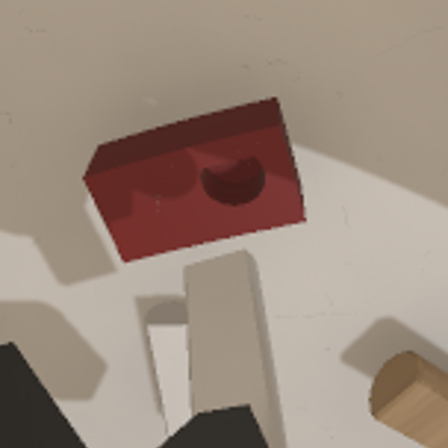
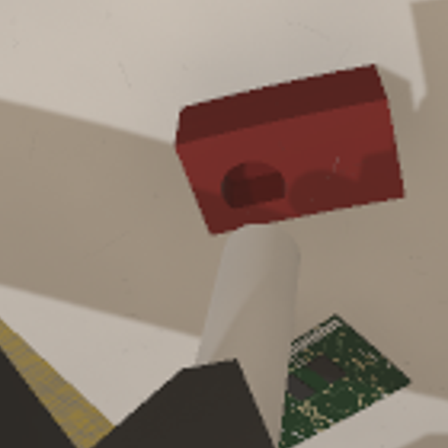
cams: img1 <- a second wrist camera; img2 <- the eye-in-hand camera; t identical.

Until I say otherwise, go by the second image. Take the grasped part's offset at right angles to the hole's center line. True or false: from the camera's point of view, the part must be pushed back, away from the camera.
True
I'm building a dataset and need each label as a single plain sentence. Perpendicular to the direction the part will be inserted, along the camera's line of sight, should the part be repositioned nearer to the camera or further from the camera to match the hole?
It should be repositioned further from the camera.
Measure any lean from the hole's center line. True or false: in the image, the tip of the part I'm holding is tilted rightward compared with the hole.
True
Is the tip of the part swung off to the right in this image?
Yes.
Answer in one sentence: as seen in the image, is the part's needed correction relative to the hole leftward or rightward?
Its needed correction is leftward.
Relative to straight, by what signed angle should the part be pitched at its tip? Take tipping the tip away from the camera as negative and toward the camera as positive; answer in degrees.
+4°
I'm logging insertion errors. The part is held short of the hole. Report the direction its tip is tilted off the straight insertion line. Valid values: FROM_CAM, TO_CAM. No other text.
FROM_CAM
